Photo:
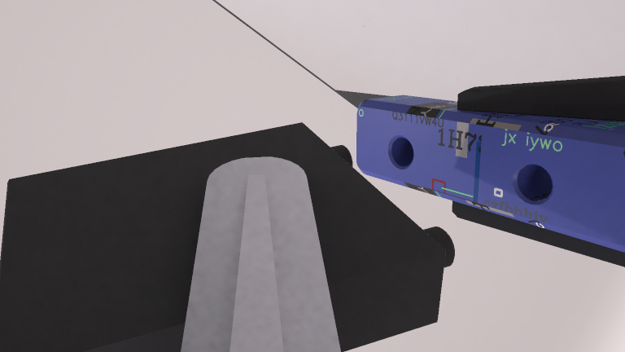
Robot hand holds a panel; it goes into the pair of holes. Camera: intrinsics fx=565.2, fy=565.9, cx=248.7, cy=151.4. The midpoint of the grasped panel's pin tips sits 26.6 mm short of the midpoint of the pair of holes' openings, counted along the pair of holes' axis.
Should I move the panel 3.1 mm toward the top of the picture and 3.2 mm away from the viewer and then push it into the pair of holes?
Not yet. Tilt the panel's rear end 15° toward the viewer, pivoting on its leading end. Twist it 12° anticlockwise, as seen from its rear end. Then make that move, and push it straight in.
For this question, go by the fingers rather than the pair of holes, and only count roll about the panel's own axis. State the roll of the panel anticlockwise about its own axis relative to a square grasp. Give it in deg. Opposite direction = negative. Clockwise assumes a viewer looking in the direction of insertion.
0
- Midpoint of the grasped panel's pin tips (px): (388, 196)
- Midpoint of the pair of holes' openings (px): (458, 166)
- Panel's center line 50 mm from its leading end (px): (149, 255)
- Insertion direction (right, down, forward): [0.86, -0.14, 0.50]
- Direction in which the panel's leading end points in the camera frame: [0.94, -0.19, 0.27]
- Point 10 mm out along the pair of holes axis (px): (429, 172)
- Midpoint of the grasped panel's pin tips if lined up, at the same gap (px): (374, 184)
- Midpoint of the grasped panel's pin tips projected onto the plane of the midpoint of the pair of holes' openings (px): (473, 176)
